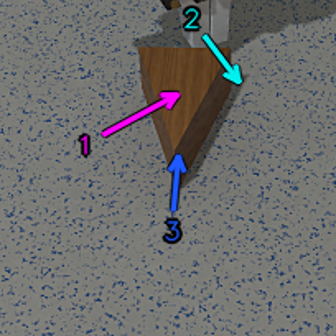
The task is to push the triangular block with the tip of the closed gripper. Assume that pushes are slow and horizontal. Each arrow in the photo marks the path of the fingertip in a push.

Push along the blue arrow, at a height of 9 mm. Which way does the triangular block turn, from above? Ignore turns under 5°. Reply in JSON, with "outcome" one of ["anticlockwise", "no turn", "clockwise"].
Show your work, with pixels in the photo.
The push goes from (173, 209) to (178, 156).
In the photo, it goes mostly up.
The center of mass is at (182, 100). Projected to the push's height, it's at (182, 107).
The push's line passes through the center of mass.
Pushing up, through the center of mass, slides it with almost no turn.
Answer: {"outcome": "no turn"}
